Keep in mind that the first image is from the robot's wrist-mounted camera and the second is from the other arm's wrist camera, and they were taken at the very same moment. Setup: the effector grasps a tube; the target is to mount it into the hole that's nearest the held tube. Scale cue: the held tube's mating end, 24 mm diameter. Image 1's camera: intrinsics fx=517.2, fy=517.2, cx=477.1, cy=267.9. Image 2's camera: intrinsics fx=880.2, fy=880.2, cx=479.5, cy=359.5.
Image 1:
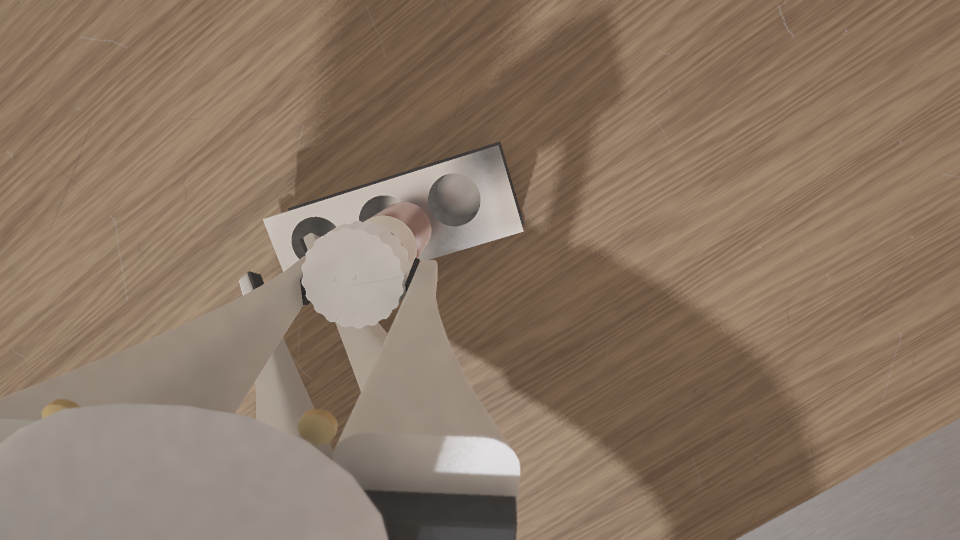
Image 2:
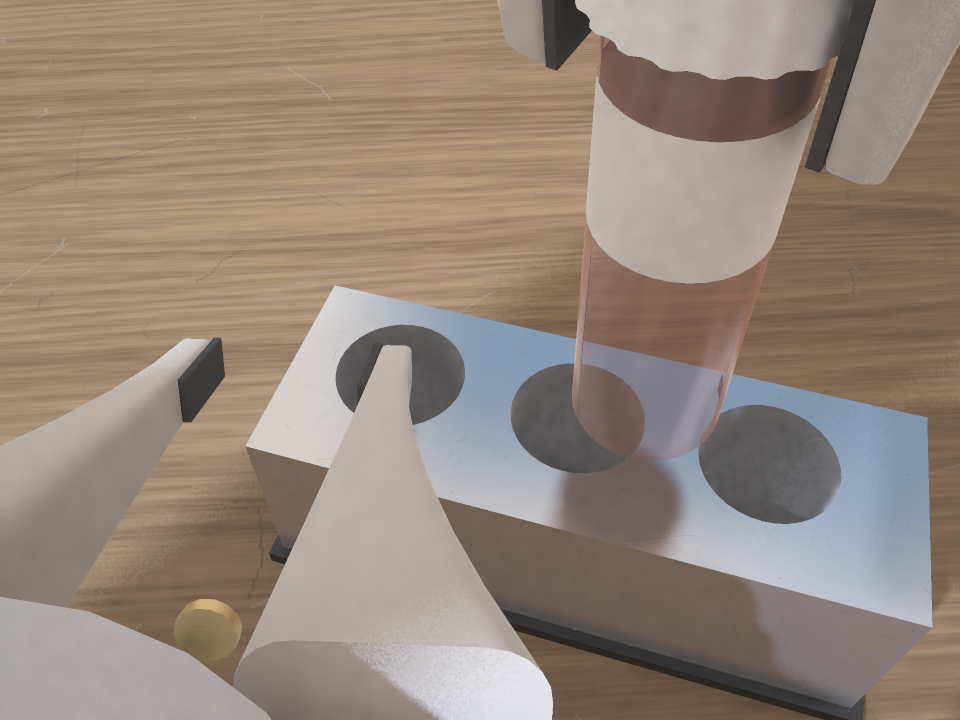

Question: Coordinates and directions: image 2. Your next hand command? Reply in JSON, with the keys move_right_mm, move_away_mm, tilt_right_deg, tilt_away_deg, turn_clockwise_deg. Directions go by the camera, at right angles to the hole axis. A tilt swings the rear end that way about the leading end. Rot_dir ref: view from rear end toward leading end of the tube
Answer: {"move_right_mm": -10.8, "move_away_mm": 5.2, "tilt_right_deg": 2, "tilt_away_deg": 2, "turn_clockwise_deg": 0}
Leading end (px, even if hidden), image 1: (404, 228)
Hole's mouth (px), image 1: (384, 221)
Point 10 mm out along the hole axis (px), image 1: (380, 224)
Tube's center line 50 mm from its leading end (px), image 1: (379, 253)
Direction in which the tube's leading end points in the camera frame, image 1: [0.04, -0.25, 0.97]
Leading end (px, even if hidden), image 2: (644, 401)
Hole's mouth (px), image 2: (577, 415)
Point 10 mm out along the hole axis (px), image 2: (582, 382)
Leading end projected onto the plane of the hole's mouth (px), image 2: (632, 450)
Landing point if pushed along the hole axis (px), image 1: (410, 224)

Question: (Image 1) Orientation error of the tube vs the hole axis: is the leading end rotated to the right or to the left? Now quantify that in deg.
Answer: Right, 1°
